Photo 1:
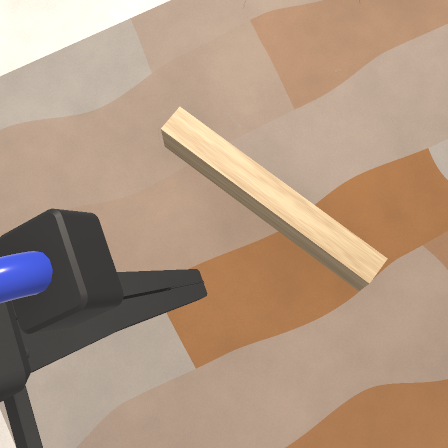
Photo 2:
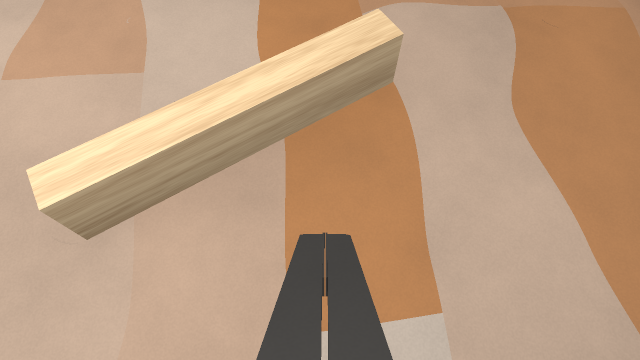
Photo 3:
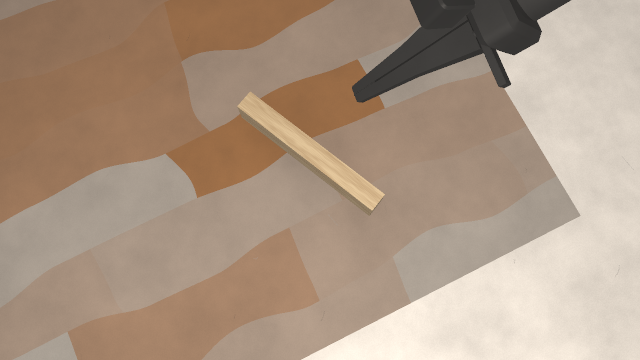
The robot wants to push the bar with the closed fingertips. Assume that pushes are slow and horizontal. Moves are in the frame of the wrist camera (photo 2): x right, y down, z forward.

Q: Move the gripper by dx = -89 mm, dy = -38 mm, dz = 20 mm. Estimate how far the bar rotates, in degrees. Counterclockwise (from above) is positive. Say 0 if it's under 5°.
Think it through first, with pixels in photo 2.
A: The push goes from [325, 241] to [77, 127].
In photo 2, it goes mostly left.
The center of mass is at [239, 118]. Projected to the push's height, it's at [235, 104].
The push's line passes below the center of mass.
Pushing left, below the center of mass, turns it clockwise.
Answer: -21
